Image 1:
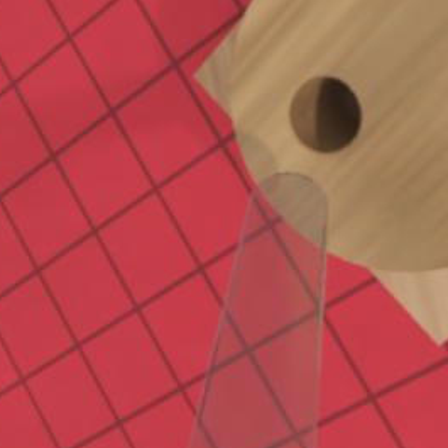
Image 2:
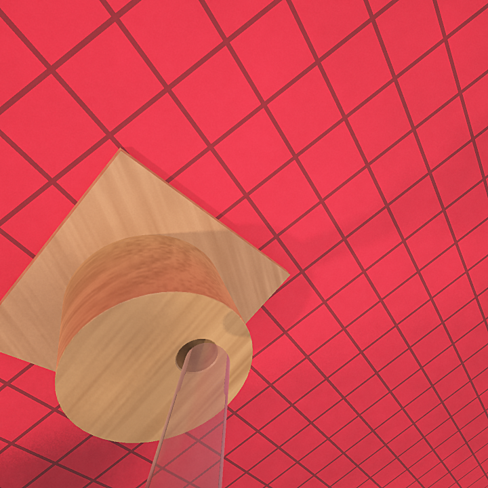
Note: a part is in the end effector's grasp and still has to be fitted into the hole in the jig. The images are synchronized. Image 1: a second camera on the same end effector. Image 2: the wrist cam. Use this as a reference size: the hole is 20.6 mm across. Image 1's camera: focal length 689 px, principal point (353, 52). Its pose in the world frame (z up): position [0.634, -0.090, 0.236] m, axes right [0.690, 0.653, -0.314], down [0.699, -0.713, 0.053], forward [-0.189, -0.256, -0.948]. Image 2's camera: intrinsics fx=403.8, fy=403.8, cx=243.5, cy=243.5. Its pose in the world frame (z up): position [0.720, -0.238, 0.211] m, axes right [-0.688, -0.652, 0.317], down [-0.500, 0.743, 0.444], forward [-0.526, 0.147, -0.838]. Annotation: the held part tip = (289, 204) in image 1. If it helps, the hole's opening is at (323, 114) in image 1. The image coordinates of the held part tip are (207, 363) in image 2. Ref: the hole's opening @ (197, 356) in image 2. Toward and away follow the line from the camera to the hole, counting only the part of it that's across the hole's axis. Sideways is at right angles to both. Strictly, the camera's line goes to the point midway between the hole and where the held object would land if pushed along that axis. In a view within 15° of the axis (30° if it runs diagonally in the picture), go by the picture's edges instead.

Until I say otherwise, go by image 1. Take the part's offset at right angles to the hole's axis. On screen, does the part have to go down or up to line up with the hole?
Up

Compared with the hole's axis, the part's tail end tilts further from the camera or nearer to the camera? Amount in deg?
nearer, 7 degrees

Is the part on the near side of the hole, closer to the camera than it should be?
No

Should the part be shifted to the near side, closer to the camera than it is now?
Yes

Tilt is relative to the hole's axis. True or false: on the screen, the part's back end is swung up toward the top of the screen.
False

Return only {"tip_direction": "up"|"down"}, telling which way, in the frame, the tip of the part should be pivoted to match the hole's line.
{"tip_direction": "down"}

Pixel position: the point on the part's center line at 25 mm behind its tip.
(278, 275)

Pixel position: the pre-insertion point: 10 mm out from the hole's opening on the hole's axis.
(309, 120)

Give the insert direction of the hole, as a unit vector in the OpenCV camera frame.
[0.31, -0.05, 0.95]

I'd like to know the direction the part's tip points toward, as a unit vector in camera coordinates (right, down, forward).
[0.00, -0.36, 0.93]

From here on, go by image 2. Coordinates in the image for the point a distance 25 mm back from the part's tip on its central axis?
(201, 396)

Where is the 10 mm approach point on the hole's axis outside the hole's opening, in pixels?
(202, 371)

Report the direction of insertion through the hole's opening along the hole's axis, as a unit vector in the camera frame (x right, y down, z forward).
[-0.32, -0.44, 0.84]

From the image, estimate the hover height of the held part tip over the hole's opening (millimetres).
23.8 mm

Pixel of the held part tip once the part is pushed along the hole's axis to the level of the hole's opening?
(195, 327)

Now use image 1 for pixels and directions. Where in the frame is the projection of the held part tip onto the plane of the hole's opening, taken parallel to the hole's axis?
(324, 181)

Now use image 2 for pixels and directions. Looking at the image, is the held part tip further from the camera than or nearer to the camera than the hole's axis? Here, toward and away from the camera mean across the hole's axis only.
nearer

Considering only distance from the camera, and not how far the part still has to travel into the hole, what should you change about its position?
Move it farther from the camera
